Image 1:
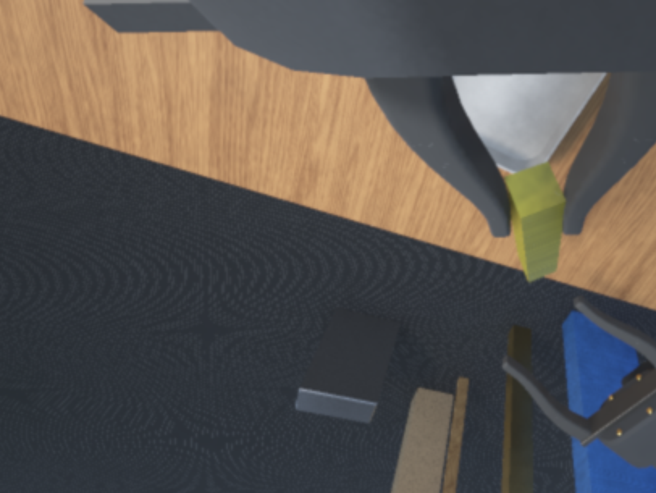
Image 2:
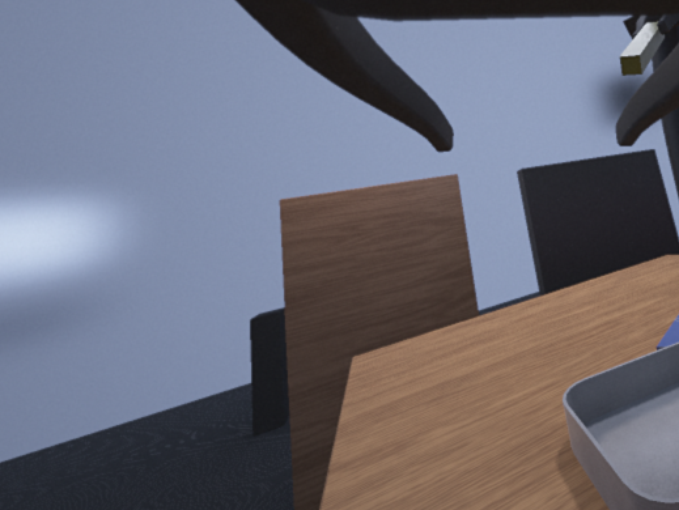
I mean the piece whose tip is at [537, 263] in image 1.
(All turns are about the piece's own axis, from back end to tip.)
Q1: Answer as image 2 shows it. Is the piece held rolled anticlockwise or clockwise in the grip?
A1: clockwise
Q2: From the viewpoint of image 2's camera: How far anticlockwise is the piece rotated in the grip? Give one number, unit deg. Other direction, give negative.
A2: -20
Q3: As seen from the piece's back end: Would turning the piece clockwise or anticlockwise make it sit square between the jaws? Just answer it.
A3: clockwise
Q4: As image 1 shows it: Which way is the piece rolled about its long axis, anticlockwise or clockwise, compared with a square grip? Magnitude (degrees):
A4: 20 degrees anticlockwise
